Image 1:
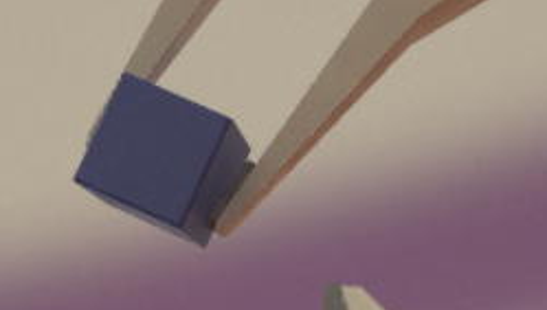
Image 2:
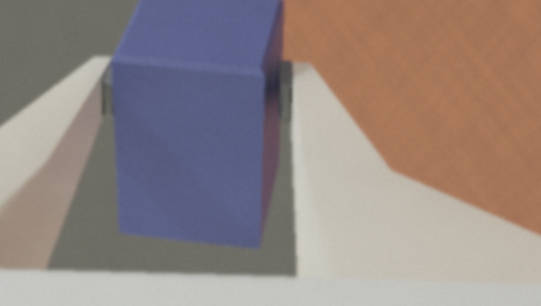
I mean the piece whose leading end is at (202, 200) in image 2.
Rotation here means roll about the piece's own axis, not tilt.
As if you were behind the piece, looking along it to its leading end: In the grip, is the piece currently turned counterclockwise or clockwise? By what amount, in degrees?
7° clockwise
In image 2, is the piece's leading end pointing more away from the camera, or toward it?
Away
